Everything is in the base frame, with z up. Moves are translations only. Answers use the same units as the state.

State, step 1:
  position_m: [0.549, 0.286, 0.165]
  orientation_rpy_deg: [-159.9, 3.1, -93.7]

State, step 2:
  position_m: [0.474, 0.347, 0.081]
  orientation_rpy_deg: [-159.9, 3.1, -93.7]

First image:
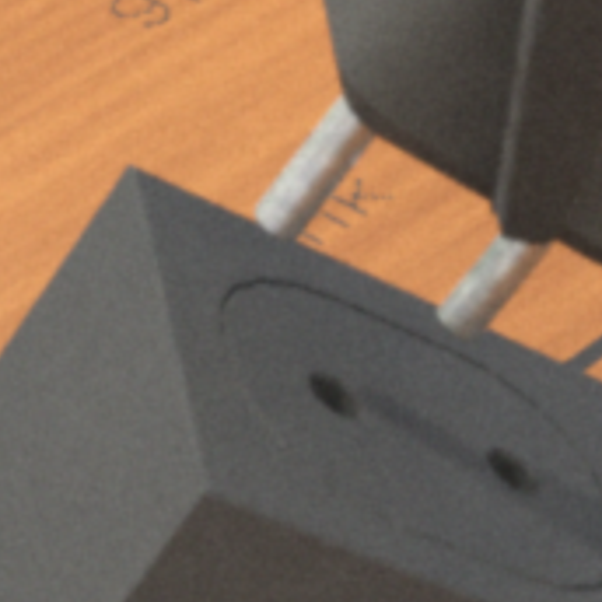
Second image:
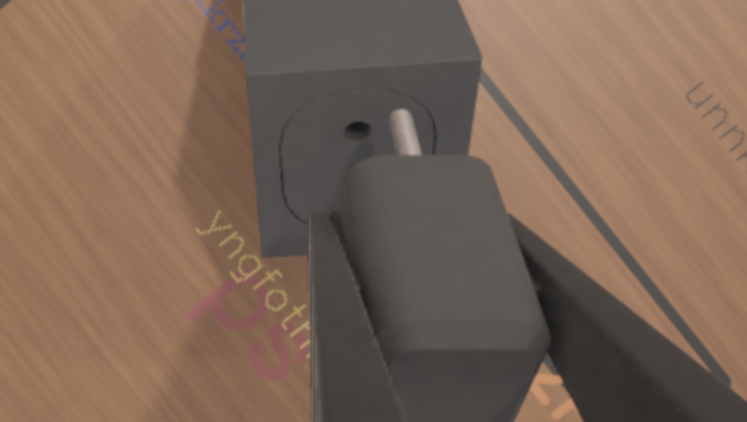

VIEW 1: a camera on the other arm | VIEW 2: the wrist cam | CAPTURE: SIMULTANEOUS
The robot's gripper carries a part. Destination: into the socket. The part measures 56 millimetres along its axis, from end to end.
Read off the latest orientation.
[-159.9, 3.1, -93.7]
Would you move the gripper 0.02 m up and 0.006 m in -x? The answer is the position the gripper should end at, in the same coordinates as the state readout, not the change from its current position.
[0.468, 0.347, 0.101]
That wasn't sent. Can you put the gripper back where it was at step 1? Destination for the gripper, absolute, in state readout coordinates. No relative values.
[0.549, 0.286, 0.165]
